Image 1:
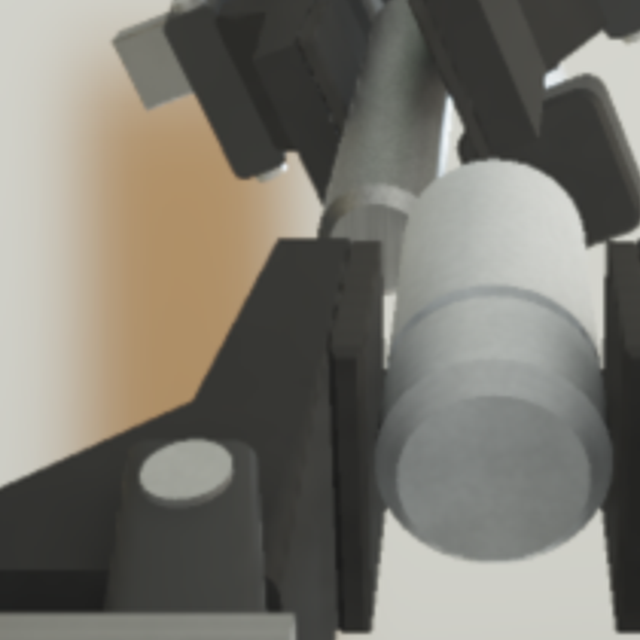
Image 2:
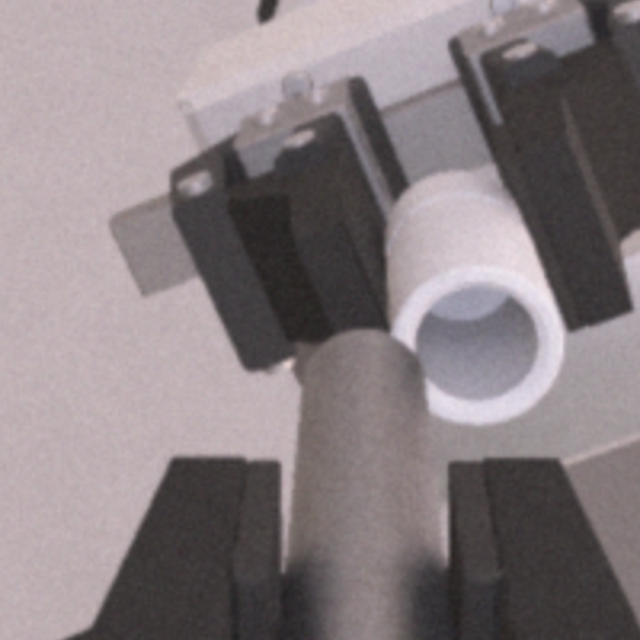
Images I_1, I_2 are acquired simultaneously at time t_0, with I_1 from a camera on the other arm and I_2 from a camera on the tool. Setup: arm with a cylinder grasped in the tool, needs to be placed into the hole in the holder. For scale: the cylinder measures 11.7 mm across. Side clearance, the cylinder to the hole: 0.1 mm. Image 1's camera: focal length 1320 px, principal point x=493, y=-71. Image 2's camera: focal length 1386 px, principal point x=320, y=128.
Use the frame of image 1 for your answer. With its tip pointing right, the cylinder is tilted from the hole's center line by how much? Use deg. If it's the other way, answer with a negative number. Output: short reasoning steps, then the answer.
Tip at x=376, y=247
50 mm back along its center line: x=409, y=58
If it were straight, that would be at x=409, y=58
The difference has a component of 0.0 px right
At about 7.7 px/mm, that's 0.0 / 7.7 = 0.0 mm
Its back end leans asin(0.0 / 50) = 0° that way
Answer: 0
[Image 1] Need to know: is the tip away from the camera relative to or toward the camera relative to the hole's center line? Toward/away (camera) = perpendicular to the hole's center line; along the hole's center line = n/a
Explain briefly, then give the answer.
Tip at x=376, y=247, hole at x=493, y=240
Gap along the axis ≈ 1.9 mm
Pushed straight in, it lands at x=375, y=257
Its miss has a component of 26.7 px away from the camera
Scale that way ≈ 9.82 px/mm
Offset = 26.7 / 9.82 = 2.7 mm
Answer: Away
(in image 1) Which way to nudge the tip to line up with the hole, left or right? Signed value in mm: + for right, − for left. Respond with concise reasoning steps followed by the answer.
Tip at x=376, y=247, hole at x=493, y=240
Gap along the axis ≈ 1.9 mm
Pushed straight in, it lands at x=375, y=257
Its miss has a component of 116.6 px left
Scale that way ≈ 10.89 px/mm
Offset = 116.6 / 10.89 = 10.7 mm
Answer: 10.7
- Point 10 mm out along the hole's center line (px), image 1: x=493, y=191
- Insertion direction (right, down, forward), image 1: [0.00, 0.26, -0.97]
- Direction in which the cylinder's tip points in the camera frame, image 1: [0.00, 0.26, -0.97]
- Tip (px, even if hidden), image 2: x=364, y=380
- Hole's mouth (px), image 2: x=477, y=348
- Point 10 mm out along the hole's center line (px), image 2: x=486, y=395
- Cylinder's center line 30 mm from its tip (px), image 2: x=365, y=557
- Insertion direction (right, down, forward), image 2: [0.03, -0.26, 0.97]
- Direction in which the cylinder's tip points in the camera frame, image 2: [0.03, -0.26, 0.97]
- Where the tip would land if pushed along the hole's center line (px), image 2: x=364, y=372
